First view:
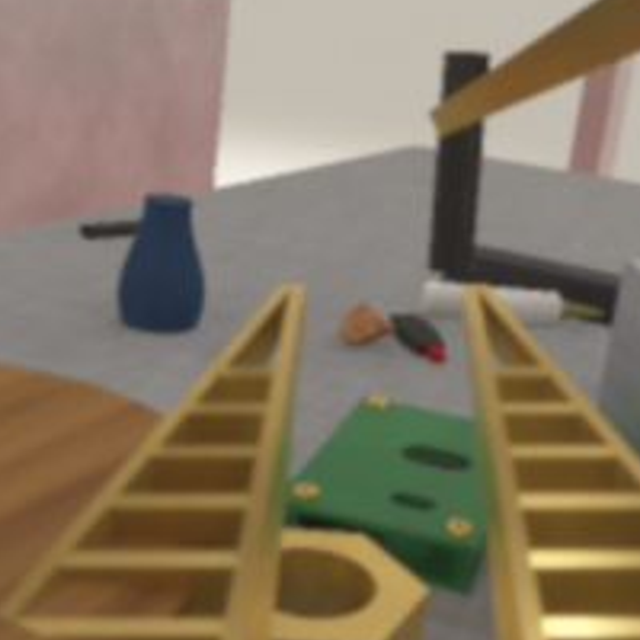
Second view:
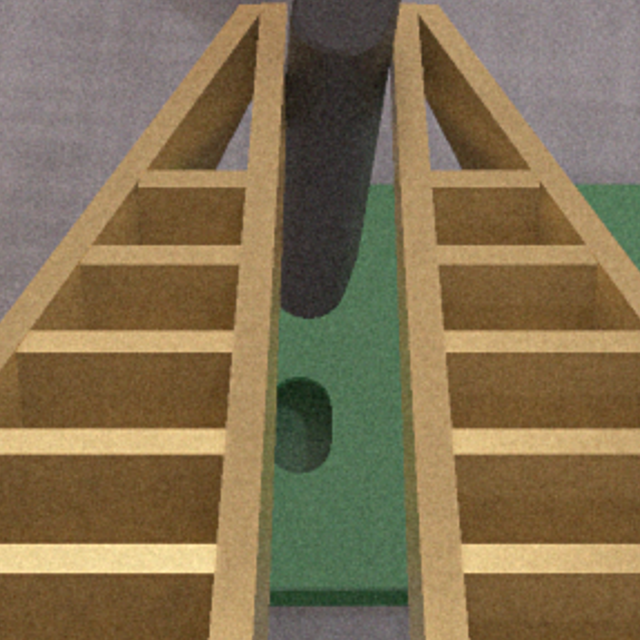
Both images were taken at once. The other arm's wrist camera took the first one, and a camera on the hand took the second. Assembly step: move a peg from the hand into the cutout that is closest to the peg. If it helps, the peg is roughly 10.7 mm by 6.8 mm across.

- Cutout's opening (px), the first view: (413, 501)
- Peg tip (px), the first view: (449, 271)
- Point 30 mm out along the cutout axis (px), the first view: (431, 383)
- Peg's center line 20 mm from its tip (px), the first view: (456, 182)
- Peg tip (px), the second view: (314, 265)
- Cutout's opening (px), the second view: (299, 424)
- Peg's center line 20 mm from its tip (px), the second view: (326, 167)
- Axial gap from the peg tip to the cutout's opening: 0.0563 m
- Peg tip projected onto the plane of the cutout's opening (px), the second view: (319, 424)
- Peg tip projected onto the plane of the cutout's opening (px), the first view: (415, 497)

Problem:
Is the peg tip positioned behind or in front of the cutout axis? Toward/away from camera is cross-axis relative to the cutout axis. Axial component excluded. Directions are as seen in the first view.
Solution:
Behind

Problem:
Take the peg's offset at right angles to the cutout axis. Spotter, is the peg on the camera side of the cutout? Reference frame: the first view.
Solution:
No

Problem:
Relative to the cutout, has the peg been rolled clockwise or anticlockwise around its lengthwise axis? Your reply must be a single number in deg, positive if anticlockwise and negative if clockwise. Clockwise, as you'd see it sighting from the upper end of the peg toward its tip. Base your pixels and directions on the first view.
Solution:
-18.6

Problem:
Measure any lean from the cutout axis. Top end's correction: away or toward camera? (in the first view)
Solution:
toward

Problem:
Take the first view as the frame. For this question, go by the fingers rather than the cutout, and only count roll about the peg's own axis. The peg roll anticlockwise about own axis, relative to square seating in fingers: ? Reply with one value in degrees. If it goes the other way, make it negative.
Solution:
-18.4
